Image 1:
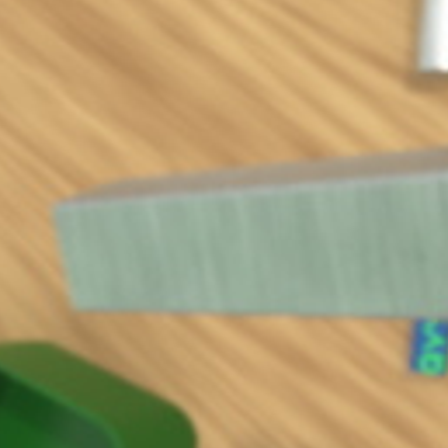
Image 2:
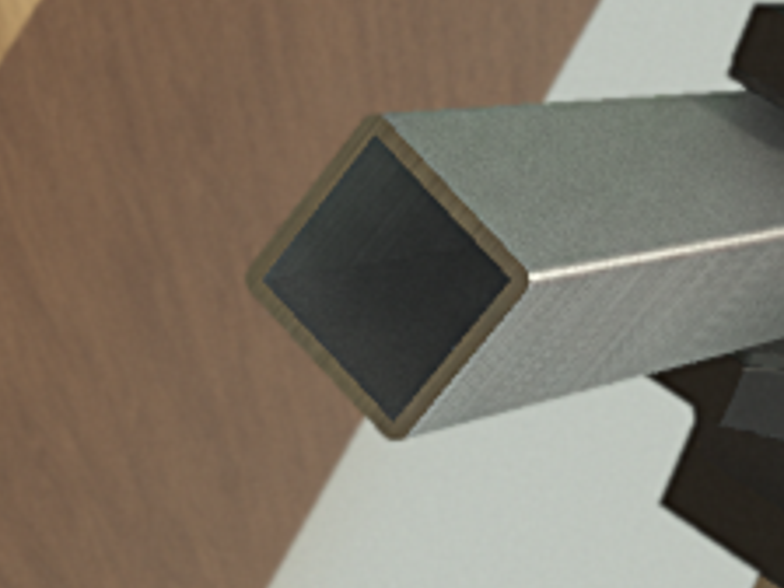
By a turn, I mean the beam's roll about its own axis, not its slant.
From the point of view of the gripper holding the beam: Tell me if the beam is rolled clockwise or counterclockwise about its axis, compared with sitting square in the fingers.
Counterclockwise
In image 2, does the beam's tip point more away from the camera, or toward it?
Toward
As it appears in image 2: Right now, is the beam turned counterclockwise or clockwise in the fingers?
Clockwise
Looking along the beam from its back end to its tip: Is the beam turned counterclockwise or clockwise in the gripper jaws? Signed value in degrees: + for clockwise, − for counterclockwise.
-19
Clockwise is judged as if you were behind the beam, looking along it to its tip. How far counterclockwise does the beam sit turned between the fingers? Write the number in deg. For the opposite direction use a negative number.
19
